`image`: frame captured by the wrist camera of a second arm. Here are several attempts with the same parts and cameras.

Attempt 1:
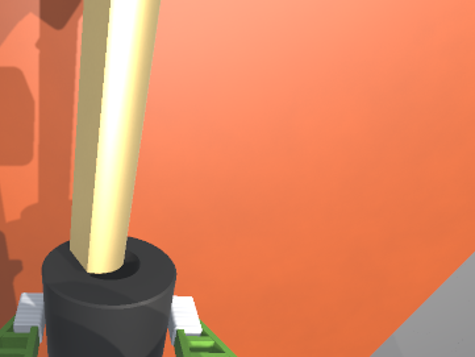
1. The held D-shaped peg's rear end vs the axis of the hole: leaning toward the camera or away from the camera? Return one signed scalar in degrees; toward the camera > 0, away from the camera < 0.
-4
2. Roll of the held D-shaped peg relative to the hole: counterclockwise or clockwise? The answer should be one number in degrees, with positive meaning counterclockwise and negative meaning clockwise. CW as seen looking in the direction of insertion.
23
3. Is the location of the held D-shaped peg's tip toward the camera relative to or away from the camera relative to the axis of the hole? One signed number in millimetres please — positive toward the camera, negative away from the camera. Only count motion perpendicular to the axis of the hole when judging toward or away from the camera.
2
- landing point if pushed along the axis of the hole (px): [93, 264]

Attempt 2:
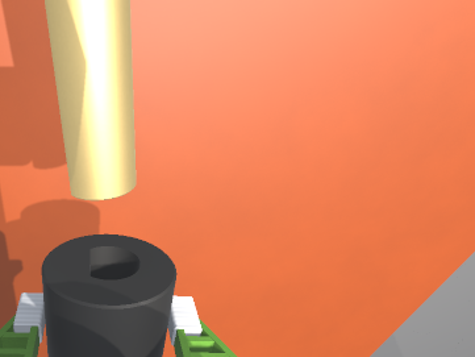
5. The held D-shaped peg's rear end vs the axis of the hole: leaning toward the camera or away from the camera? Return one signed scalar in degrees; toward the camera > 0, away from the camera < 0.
0
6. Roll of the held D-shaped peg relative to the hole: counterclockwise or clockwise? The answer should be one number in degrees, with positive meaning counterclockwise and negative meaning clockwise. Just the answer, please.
-24
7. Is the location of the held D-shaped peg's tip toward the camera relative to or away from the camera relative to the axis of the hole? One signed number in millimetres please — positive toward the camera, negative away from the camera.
4
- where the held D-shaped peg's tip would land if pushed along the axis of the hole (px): [99, 268]

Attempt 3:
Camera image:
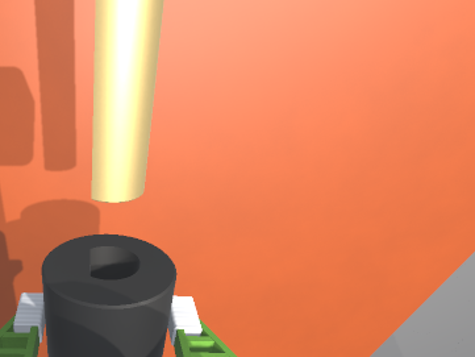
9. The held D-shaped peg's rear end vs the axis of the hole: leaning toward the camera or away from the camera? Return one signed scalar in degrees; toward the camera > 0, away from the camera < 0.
0
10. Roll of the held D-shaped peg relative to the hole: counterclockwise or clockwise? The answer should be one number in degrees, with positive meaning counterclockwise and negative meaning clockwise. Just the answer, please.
0
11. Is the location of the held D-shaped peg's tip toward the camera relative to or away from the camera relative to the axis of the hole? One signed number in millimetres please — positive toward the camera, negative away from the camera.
0
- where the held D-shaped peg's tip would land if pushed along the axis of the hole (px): [107, 262]

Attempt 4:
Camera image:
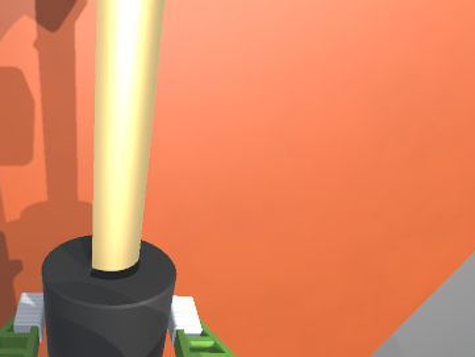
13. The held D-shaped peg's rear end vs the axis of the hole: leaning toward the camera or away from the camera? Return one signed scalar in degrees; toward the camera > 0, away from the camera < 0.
0
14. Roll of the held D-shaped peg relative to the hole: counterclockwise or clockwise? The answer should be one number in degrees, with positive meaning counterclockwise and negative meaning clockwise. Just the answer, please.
0
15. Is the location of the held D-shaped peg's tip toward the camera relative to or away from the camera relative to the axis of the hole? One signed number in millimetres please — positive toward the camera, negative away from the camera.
0
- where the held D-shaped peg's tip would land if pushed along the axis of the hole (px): [108, 262]
